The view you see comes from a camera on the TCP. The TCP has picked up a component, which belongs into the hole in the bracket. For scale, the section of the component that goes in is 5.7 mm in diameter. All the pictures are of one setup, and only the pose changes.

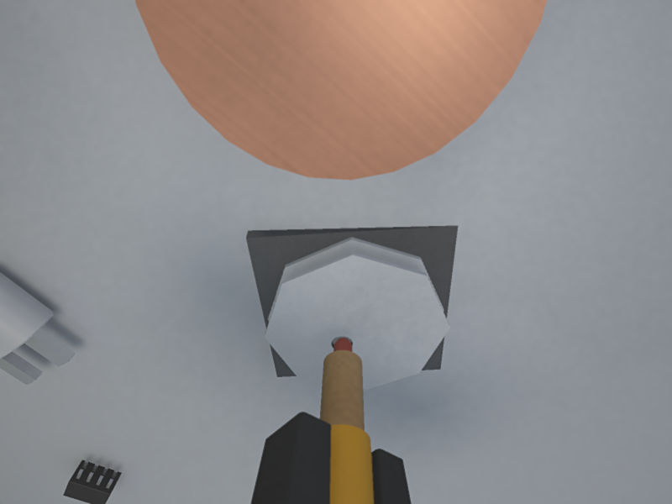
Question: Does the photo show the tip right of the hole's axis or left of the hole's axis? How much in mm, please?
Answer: 0.4 mm right
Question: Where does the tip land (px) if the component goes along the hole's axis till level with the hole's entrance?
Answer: (342, 333)
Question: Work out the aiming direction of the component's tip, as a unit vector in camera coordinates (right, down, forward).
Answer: [0.03, -0.57, 0.82]
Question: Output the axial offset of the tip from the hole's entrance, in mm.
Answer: 3.9

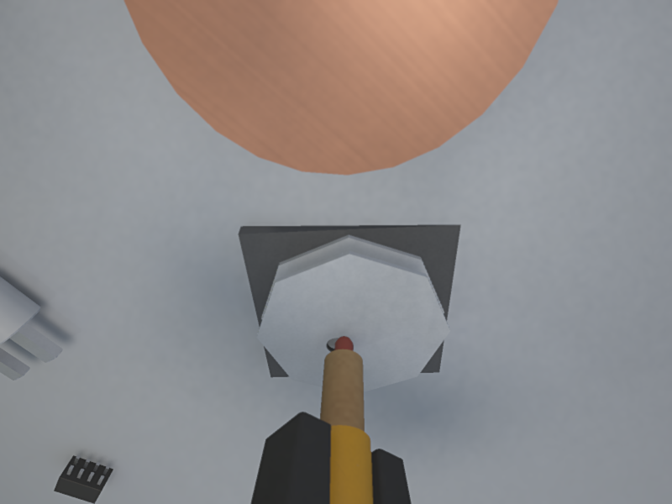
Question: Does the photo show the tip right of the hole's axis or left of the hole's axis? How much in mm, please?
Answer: 2.1 mm right
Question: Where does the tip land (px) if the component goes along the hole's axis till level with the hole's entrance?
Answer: (344, 339)
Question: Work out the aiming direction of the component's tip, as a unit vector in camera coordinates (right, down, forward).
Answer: [0.04, -0.59, 0.81]
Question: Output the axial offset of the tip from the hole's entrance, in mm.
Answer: 0.2

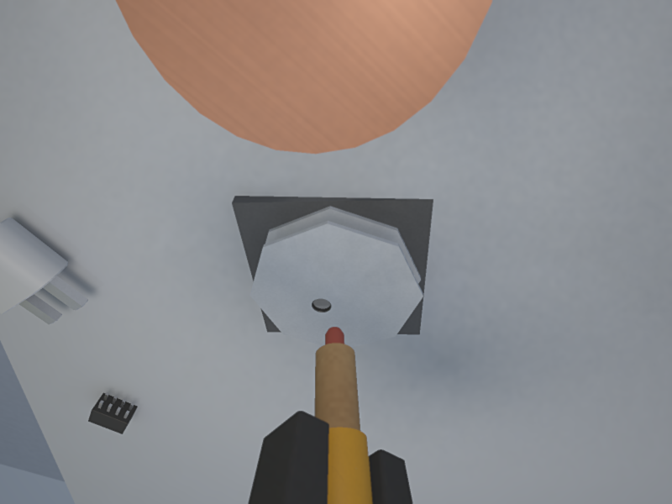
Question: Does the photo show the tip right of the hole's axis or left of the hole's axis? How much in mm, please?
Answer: 5.2 mm right
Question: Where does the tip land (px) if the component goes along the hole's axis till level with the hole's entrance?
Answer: (338, 290)
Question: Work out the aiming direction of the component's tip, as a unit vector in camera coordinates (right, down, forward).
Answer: [-0.03, -0.68, 0.73]
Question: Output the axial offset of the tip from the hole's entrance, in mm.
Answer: 17.1

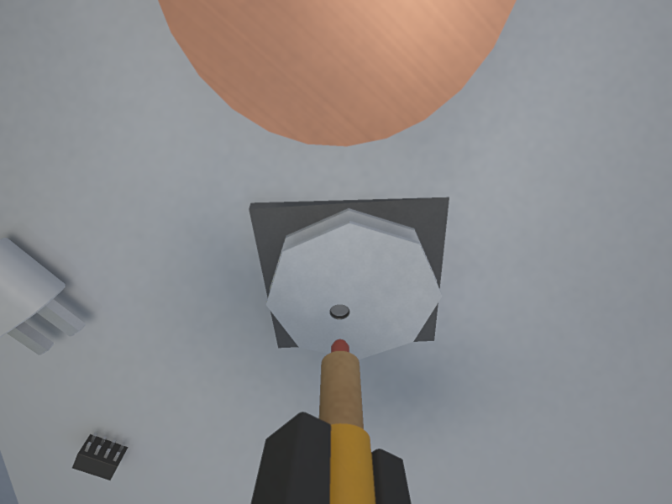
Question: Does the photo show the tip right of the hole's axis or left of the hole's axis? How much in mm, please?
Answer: 0.0 mm
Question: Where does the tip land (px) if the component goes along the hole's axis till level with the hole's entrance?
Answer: (339, 312)
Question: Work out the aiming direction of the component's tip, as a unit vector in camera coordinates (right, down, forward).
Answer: [0.00, -0.55, 0.84]
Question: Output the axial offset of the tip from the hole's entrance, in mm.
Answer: 14.5

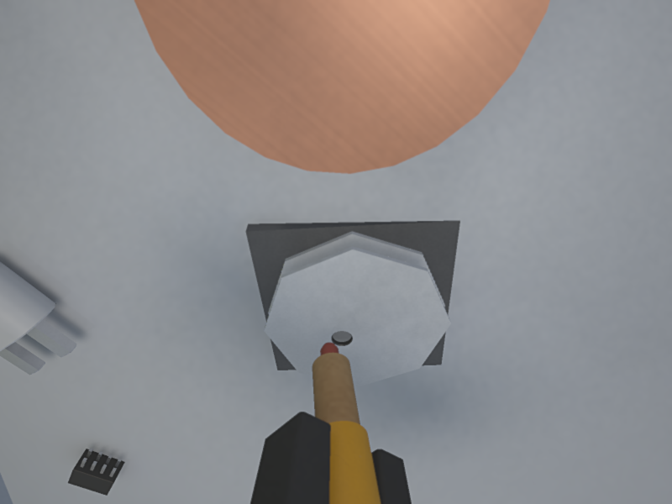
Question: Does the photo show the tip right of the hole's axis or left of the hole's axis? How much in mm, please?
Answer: 4.1 mm left
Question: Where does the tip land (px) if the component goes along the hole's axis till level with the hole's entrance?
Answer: (329, 336)
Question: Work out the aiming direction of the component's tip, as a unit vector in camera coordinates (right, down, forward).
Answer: [-0.10, -0.50, 0.86]
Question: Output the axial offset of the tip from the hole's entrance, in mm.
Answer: 4.3

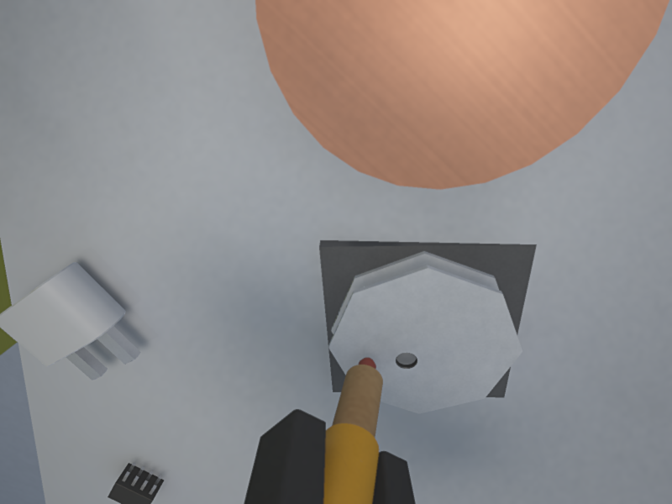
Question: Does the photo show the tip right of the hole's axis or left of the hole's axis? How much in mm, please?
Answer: 12.3 mm left
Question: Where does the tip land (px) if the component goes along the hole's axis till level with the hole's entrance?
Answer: (368, 359)
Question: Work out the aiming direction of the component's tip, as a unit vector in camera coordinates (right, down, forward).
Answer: [0.21, -0.39, 0.90]
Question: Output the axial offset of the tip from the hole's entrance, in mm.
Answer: 1.3

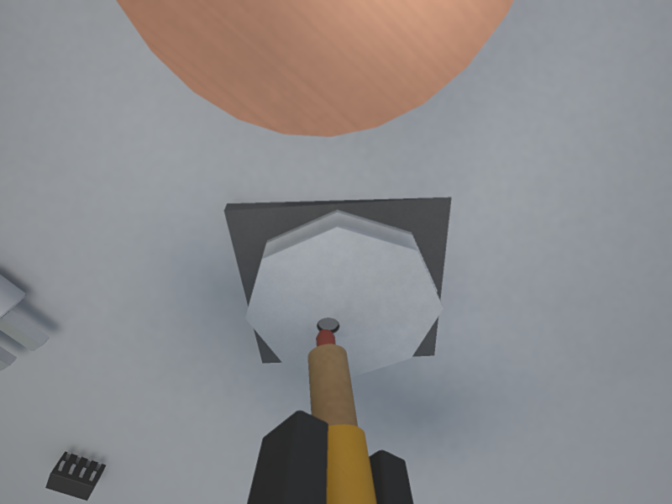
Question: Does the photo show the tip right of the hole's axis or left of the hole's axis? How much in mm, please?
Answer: 0.9 mm left
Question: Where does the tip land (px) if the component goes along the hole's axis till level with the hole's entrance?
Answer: (325, 328)
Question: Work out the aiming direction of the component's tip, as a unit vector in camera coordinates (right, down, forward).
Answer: [-0.11, -0.64, 0.76]
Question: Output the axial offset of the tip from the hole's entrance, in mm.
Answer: 1.9

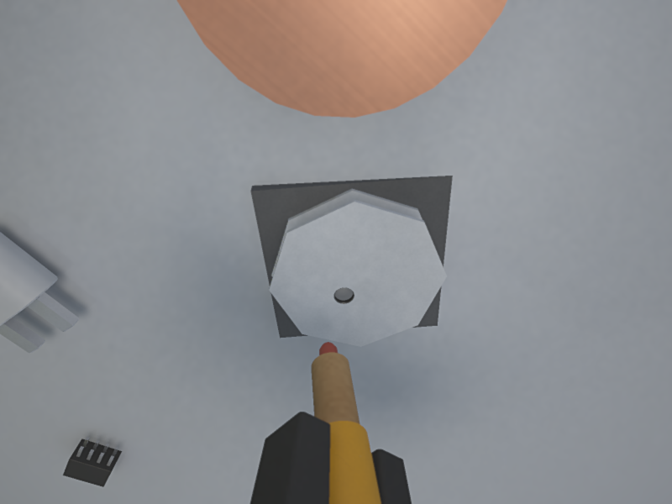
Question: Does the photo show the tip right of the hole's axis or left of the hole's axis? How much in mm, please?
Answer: 6.3 mm left
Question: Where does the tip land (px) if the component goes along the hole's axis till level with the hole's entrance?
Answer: (326, 313)
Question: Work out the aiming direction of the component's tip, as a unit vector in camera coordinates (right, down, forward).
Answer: [-0.11, -0.50, 0.86]
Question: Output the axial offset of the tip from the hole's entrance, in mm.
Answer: 15.9
